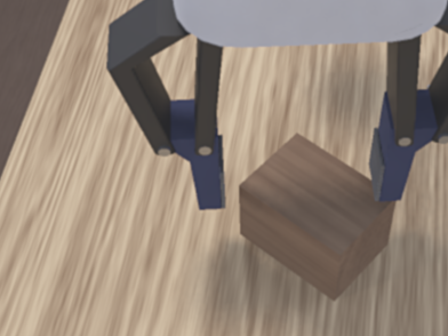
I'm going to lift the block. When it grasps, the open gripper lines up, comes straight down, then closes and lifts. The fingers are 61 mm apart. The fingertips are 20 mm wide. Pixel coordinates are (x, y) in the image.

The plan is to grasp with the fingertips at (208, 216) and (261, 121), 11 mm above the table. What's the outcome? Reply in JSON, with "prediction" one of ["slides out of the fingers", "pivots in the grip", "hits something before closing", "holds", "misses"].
{"prediction": "misses"}
